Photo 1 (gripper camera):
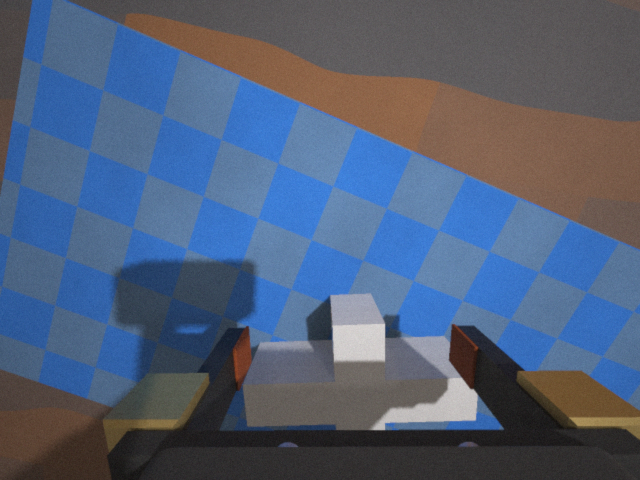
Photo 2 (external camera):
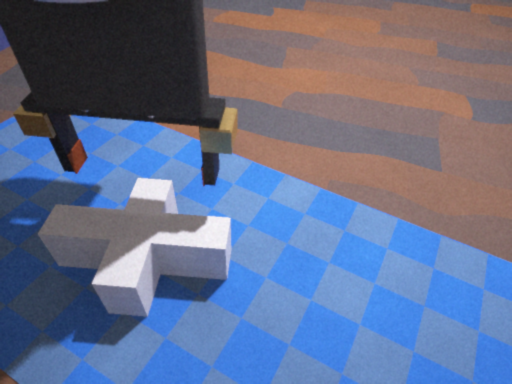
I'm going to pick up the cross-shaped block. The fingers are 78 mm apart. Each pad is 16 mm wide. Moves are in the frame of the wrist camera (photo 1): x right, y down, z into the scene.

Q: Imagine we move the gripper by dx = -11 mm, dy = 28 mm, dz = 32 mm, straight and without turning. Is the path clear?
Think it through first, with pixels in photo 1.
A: Path of the gripper's tip: [349, 342] to [320, 371]
Height above the table: 41 mm to 15 mm
After 22 mm, a finger hits the cross-shaped block at [439, 379].
Answer: No

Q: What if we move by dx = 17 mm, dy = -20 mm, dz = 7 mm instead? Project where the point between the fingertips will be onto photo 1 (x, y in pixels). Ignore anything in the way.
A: [389, 288]

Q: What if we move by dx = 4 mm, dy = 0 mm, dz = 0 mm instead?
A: [358, 342]
